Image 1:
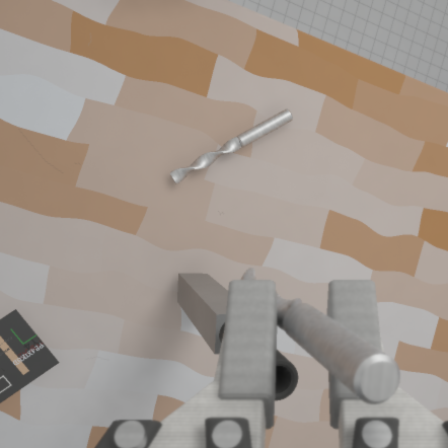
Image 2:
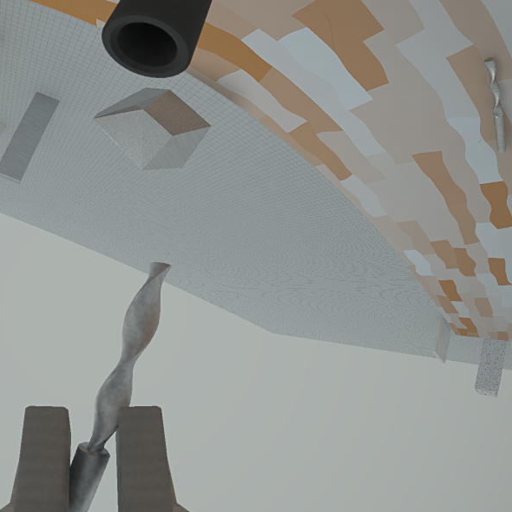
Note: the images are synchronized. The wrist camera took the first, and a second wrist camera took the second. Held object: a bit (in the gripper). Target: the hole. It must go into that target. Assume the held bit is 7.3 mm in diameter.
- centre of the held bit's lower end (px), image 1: [246, 280]
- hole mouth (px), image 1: [278, 380]
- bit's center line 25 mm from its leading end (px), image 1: [275, 301]
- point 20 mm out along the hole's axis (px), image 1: [300, 404]
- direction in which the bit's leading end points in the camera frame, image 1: [-0.33, -0.13, 0.93]
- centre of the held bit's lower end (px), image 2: [160, 265]
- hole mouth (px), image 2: [145, 48]
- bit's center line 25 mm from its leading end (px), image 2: [121, 377]
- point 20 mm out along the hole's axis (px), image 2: [95, 159]
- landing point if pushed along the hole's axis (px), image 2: [187, 181]
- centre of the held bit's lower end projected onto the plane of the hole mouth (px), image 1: [228, 268]
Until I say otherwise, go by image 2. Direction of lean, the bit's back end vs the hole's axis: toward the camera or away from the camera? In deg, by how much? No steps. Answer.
1° toward
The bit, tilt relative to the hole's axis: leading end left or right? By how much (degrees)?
1° left
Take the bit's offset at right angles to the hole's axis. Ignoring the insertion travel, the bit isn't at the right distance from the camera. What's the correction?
Bring it closer to the camera.
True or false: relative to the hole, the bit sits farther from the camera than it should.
True
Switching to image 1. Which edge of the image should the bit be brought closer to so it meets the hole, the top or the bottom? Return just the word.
bottom
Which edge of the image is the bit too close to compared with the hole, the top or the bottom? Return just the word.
top
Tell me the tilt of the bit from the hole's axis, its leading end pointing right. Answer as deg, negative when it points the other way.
1
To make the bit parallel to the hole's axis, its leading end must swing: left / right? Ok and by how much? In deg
1° left
